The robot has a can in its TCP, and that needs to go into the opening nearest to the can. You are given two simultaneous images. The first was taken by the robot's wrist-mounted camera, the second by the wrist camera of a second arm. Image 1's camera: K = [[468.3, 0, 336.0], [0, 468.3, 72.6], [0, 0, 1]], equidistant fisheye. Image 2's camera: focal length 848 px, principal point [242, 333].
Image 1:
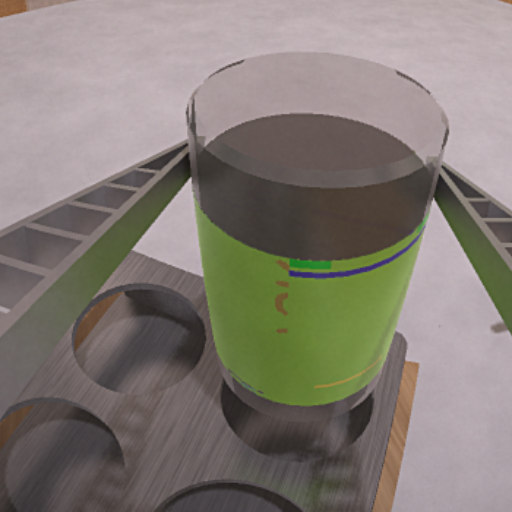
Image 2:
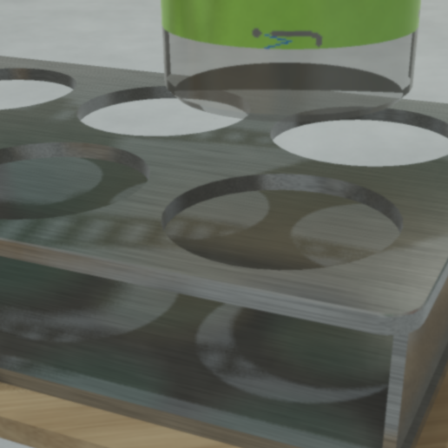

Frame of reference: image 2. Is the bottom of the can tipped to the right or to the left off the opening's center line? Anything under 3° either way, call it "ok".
ok
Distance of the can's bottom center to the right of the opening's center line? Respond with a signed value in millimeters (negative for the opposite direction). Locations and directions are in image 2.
1
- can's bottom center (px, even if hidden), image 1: [300, 352]
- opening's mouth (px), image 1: [297, 393]
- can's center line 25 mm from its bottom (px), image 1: [303, 310]
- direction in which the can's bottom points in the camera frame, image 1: [-0.09, 0.91, 0.41]
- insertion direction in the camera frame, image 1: [-0.09, 0.91, 0.41]
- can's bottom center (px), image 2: [287, 88]
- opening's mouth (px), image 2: [281, 216]
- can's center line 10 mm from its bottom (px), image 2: [288, 43]
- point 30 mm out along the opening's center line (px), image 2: [283, 96]
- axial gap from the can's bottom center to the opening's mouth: 32 mm
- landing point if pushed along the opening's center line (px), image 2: [285, 216]
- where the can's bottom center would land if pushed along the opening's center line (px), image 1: [297, 391]
